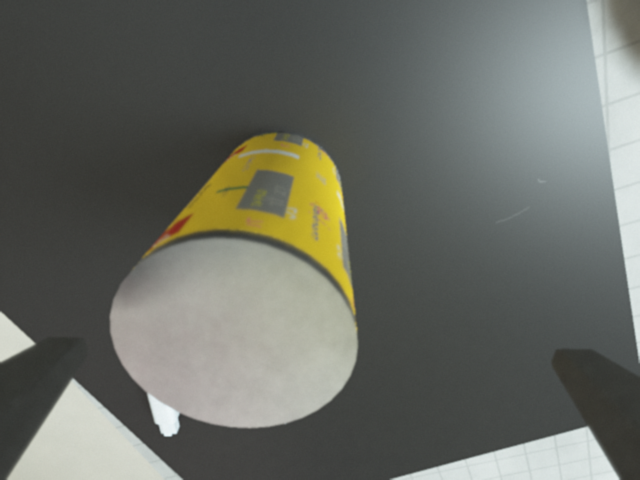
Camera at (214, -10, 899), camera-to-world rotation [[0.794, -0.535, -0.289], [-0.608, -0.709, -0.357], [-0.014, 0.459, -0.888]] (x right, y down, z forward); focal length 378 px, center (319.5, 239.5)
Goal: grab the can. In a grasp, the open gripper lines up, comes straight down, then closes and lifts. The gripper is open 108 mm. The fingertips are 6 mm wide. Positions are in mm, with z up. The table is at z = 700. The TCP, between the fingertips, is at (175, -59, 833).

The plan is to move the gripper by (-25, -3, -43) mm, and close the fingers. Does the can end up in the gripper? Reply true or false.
true

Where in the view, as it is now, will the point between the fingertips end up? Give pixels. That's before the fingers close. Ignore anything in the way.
(269, 301)

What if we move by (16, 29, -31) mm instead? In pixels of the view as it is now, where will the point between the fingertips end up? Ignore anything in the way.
(303, 171)

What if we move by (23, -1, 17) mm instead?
(426, 363)

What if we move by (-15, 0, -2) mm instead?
(271, 373)

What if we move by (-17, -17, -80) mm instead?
(315, 263)
